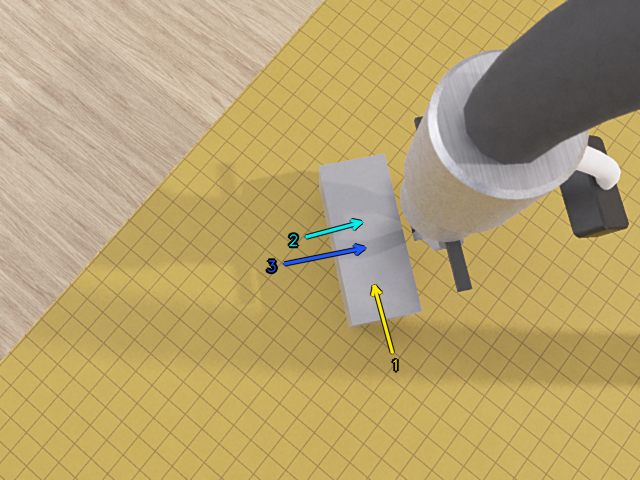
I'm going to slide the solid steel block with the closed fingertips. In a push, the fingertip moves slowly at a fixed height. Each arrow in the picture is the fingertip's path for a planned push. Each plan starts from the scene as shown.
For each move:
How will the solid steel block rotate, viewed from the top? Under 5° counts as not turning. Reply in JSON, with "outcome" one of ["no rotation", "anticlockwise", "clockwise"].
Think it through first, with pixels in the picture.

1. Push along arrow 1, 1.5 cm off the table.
Center of mass: (365, 243)
Path: (392, 352) to (374, 286)
Looking along the push, its line passes 0.1 cm left of the center of mass.
That leaves almost no lever to turn it.
Answer: {"outcome": "no rotation"}

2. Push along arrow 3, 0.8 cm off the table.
Center of mass: (365, 243)
Path: (285, 263) to (363, 248)
Looking along the push, its line passes 0.1 cm left of the center of mass.
That leaves almost no lever to turn it.
Answer: {"outcome": "no rotation"}
